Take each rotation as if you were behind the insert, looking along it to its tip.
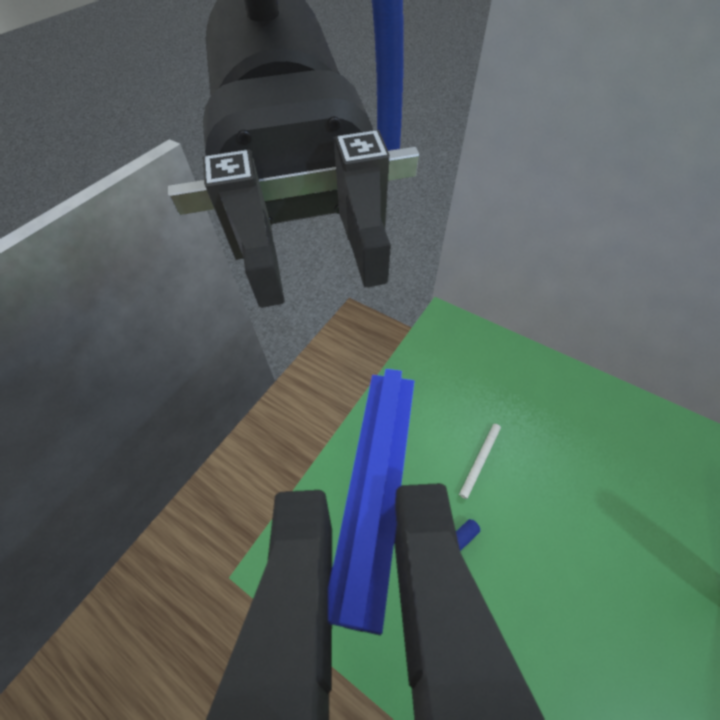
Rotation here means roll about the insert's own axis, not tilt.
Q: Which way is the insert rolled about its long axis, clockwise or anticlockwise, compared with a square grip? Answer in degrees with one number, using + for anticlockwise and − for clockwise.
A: 1
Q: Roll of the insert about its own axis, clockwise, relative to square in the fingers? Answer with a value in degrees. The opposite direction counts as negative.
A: -1
